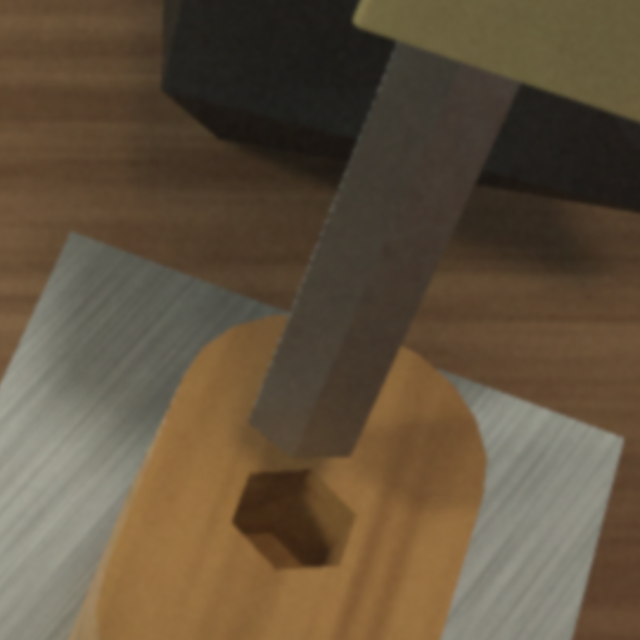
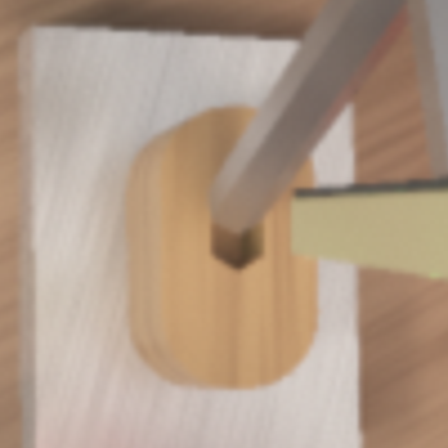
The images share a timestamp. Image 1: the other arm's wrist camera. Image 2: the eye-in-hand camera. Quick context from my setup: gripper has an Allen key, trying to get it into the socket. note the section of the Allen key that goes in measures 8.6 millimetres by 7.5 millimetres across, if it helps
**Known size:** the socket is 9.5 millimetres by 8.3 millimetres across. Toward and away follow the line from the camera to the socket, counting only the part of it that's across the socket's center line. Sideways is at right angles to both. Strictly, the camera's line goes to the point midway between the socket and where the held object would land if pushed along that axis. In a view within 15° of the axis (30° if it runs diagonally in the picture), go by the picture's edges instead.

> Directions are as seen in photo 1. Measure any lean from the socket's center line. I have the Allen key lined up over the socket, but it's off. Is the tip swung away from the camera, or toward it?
Toward the camera.
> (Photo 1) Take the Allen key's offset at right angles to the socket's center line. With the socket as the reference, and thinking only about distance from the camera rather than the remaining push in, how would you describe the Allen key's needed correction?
Closer to the camera
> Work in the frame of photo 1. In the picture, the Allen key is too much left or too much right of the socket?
Too much left
